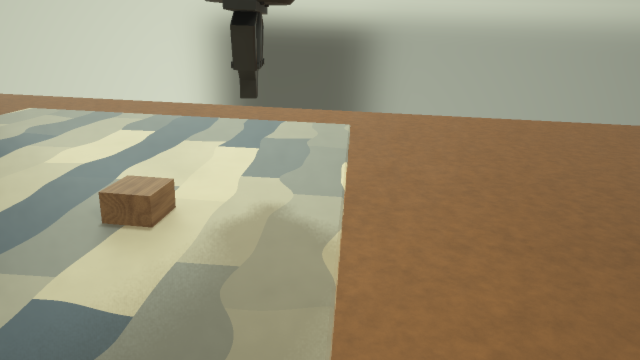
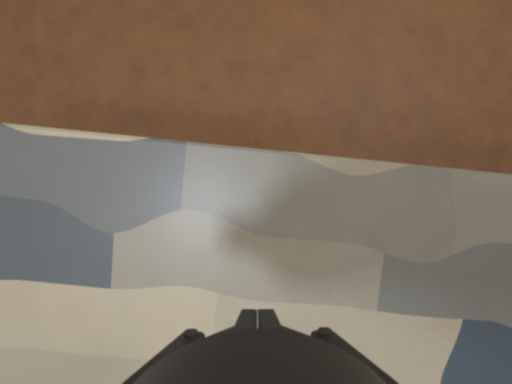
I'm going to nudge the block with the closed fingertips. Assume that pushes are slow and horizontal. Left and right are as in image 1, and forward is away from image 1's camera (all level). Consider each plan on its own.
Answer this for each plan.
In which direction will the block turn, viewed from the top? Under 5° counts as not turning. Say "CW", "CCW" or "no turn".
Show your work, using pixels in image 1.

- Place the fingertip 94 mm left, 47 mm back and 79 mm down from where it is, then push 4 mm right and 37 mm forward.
Center of mass: (139, 200)
Path: (100, 220) to (128, 201)
Looking along the push, its line passes 7 mm left of the center of mass.
Pushing on the left turns it clockwise.
Answer: CW

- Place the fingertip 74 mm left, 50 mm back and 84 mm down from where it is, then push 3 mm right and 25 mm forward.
Center of mass: (139, 200)
Path: (129, 229) to (146, 215)
Looking along the push, its line passes 13 mm right of the center of mass.
Pushing on the right turns it counterclockwise.
Answer: CCW
